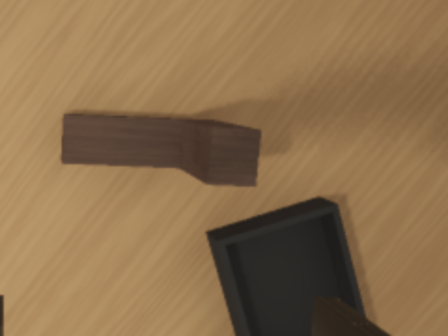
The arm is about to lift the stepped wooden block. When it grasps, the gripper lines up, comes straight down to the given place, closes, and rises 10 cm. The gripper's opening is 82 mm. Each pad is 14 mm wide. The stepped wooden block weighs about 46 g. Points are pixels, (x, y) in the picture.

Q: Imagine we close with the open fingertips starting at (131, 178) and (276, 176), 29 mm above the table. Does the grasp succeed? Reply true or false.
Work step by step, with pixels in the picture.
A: Way in: clear.
The fingers overlap it by 40 mm from their tips.
Width at the pads: 24 mm
Once gripped, the pads press on it head-on.
Weight: about 46 g
Center of mass: (175, 145), 23 mm horizontally from the middle of where it's gripped
The pads can hold that.
Answer: true
